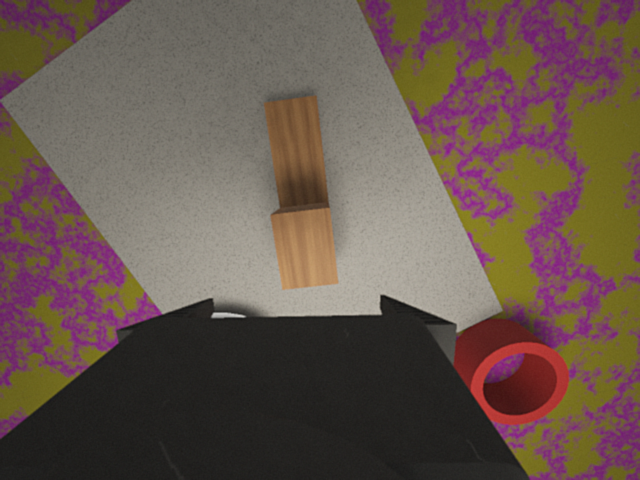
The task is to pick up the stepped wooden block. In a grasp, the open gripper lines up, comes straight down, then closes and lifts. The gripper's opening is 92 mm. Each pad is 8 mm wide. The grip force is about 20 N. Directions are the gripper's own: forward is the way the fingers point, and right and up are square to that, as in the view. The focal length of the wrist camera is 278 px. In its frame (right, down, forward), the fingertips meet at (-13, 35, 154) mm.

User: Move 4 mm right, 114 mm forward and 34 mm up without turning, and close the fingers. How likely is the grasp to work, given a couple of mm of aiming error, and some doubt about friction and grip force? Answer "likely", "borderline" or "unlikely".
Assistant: likely

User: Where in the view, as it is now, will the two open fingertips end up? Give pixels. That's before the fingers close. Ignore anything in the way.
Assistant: (261, 215) and (360, 212)

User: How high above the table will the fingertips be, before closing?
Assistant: 42 mm

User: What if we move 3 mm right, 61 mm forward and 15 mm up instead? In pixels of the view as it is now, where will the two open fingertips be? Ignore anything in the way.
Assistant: (247, 249) and (368, 246)

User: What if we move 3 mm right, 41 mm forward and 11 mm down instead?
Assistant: (242, 293) and (372, 290)

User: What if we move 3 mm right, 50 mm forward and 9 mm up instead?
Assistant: (242, 261) and (369, 258)

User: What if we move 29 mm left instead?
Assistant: (162, 306) and (327, 303)

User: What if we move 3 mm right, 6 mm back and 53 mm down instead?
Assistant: (224, 393) and (384, 391)

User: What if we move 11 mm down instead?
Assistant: (216, 323) and (379, 320)

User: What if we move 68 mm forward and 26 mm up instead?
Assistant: (244, 233) and (363, 230)

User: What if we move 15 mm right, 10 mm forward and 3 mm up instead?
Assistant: (244, 292) and (401, 288)
